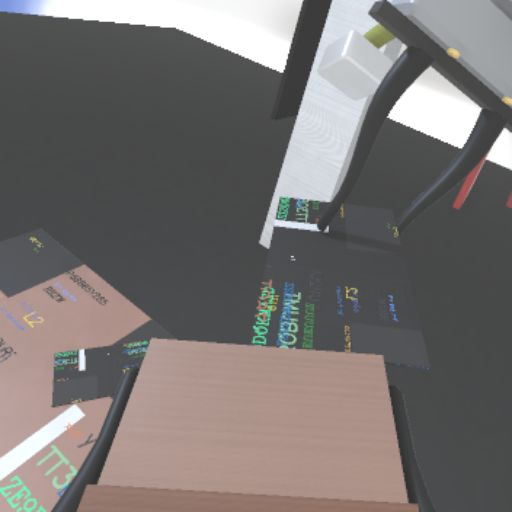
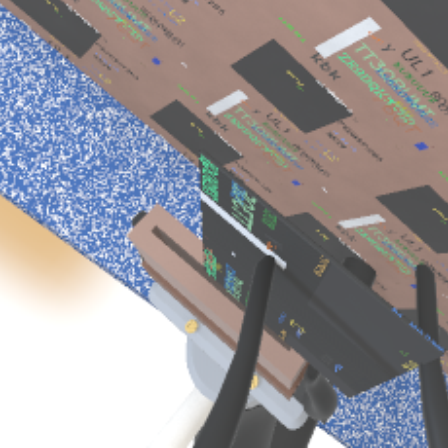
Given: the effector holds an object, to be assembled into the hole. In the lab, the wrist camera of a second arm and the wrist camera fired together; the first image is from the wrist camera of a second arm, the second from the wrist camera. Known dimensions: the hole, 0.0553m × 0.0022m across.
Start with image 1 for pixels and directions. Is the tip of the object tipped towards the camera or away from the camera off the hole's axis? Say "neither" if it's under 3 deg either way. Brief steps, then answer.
Tip at (339, 357)
50 mm back along its center line: (336, 250)
If it were straight, that would be at (330, 244)
The difference has a component of 6.5 px away from the camera
At about 1.9 px/mm, that's 6.5 / 1.9 = 3.4 mm
Its rear end leans asin(3.4 / 50) = 4° that way, so its tip points towards the camera
Answer: towards
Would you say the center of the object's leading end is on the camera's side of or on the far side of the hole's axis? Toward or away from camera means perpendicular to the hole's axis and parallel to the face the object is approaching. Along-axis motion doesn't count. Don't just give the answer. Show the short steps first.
Image 1: tip at (339, 357), hole at (267, 359)
Image 2: tip at (274, 330), hole at (219, 285)
Let g be the gap along the axis, d the offset away from image 1's camera, and s the offset to the right in image 1
s ≈ 21.0 mm
In image 1 it looks 2.0 mm out along the axis: 0.83 g - 0.56 d + 0.05 s = 2.0
In image 2 it looks 9.2 mm across the axis (right is positive): 0.94 d + 0.34 s = 9.2
Solving: g = 2.6 mm, d = 2.2 mm
Answer: far side
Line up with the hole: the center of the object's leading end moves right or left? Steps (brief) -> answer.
Tip at (339, 357), hole at (267, 359)
Gap along the axis ≈ 2.6 mm
Pushed straight in, it lands at (339, 365)
Its miss has a component of 72.7 px right
Scale that way ≈ 3.46 px/mm
Offset = 72.7 / 3.46 = 21.0 mm
Answer: left
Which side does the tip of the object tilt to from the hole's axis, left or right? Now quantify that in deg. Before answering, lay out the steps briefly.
Tip at (339, 357)
50 mm back along its center line: (336, 250)
If it were straight, that would be at (330, 244)
The difference has a component of 6.3 px right
At about 2.5 px/mm, that's 6.3 / 2.5 = 2.5 mm
Its rear end leans asin(2.5 / 50) = 3° that way, so its tip points left
Answer: 3 deg left
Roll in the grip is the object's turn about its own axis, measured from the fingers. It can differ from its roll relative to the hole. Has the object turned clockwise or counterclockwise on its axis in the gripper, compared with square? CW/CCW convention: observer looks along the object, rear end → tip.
clockwise
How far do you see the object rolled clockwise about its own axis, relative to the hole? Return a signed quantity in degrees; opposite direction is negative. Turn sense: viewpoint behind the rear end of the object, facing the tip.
0
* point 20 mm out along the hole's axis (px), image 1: (272, 304)
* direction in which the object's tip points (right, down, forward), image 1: [-0.06, 0.44, -0.89]
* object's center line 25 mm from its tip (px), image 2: (282, 313)
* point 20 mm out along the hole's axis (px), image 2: (213, 270)
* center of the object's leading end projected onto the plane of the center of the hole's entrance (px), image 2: (274, 331)
